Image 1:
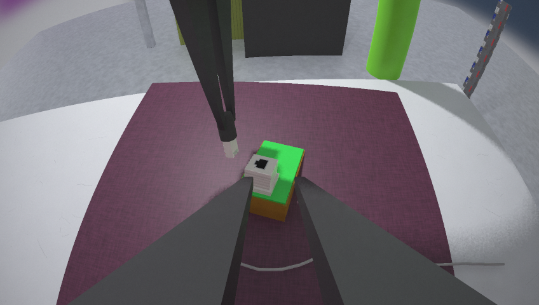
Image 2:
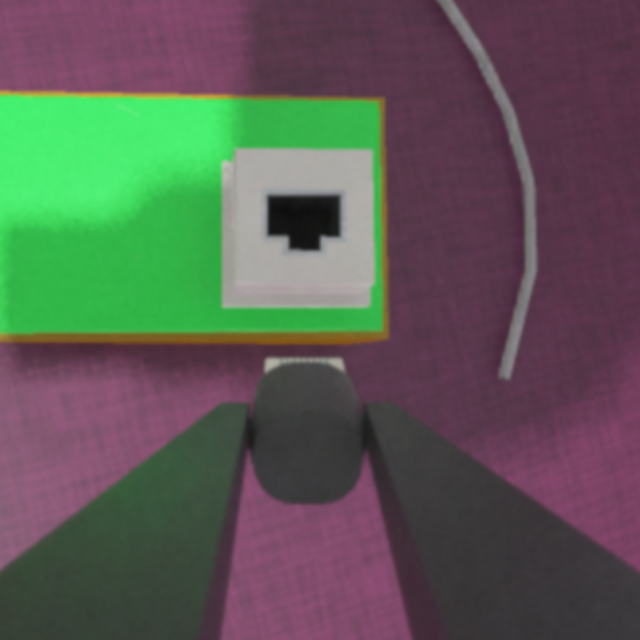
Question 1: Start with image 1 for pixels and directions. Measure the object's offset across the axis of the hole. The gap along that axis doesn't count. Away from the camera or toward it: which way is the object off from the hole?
away
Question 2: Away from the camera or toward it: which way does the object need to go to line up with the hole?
toward
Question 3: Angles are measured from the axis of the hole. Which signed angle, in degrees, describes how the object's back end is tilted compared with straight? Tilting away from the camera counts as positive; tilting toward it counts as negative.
+9.1°
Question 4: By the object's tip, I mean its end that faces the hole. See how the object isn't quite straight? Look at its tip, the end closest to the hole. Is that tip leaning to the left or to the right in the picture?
Right
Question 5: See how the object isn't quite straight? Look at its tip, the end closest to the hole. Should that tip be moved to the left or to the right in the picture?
Left
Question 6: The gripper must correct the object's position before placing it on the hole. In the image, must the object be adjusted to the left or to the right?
To the right
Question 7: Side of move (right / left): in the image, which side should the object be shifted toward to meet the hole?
Right
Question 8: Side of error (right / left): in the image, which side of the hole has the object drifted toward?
Left
